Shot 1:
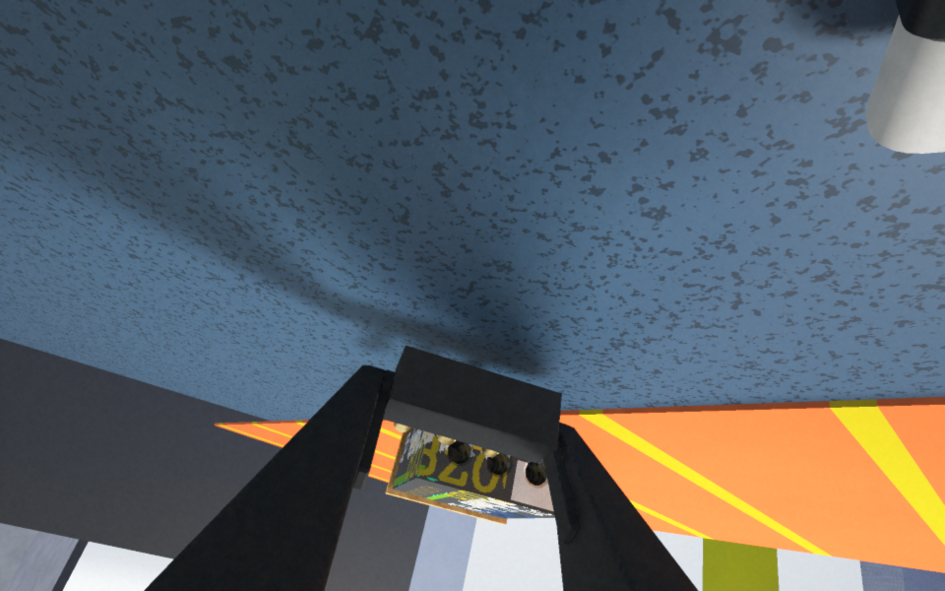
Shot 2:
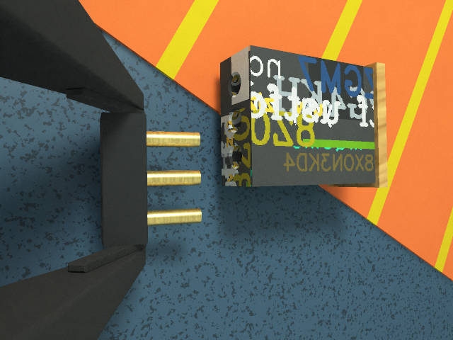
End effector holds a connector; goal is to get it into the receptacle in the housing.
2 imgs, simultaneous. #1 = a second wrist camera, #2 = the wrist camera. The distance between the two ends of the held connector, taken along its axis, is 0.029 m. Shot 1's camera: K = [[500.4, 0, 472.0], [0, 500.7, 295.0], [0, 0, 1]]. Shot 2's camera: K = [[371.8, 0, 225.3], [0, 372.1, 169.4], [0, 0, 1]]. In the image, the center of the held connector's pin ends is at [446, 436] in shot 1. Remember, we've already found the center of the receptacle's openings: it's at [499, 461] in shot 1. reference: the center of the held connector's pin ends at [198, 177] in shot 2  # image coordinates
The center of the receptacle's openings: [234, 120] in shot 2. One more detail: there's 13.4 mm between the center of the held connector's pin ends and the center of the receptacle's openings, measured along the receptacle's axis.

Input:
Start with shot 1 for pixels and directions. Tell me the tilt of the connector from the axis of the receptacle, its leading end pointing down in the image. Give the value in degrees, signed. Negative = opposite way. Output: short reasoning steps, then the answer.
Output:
Leading end at [446, 436]
20 mm back along its center line: [468, 410]
If it were straight, that would be at [466, 422]
The difference has a component of 10.0 px up in the image
At about 4.49 px/mm, that's 10.0 / 4.49 = 2.2 mm
Its tail end leans asin(2.2 / 20) = 6° that way, so its leading end points down in the image
Final answer: 6
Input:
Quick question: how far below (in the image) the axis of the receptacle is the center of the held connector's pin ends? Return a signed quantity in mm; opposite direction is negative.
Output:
-12.1
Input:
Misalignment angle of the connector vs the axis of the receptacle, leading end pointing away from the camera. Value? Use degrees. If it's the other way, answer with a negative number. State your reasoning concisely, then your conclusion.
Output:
Leading end at [446, 436]
20 mm back along its center line: [468, 410]
If it were straight, that would be at [466, 422]
The difference has a component of 7.2 px farther from the camera
At about 4.22 px/mm, that's 7.2 / 4.22 = 1.7 mm
Its tail end leans asin(1.7 / 20) = 5° that way, so its leading end points closer to the camera
Final answer: -5
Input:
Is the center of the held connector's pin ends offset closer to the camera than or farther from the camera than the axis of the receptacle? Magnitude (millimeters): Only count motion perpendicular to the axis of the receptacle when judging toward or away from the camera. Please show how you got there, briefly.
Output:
Shot 1: leading end at [446, 436], receptacle at [499, 461]
Shot 2: leading end at [198, 177], receptacle at [234, 120]
Let g be the gap along the axis, d the offset away from shot 1's camera, and s the offset downward in shot 1
s ≈ -12.1 mm
In shot 1 it looks -10.9 mm out along the axis: 0.32 g + 0.94 d + 0.11 s = -10.9
In shot 2 it looks 10.1 mm out along the axis: 0.87 g + 0.37 d - 0.33 s = 10.1
Solving: g = 13.3 mm, d = -14.7 mm
Final answer: Closer, 14.7 mm
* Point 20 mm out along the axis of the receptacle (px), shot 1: [523, 453]
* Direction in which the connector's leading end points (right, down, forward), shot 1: [-0.29, 0.51, 0.81]
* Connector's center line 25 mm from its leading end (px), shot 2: [117, 179]
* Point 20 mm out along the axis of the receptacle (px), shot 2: [179, 116]
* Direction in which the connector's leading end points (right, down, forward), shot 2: [0.94, -0.01, 0.35]
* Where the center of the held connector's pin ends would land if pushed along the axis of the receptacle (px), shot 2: [235, 177]
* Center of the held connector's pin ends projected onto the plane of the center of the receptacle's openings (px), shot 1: [436, 443]
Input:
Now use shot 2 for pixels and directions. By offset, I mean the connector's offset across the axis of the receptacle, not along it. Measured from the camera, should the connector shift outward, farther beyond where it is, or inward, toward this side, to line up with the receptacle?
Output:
Outward
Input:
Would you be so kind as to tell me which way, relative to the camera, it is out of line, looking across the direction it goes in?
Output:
Toward the camera
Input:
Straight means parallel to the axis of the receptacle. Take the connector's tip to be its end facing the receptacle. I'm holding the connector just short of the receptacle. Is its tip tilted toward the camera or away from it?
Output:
Toward the camera.
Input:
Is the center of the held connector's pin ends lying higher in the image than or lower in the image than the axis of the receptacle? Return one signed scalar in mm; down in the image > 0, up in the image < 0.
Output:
19.0
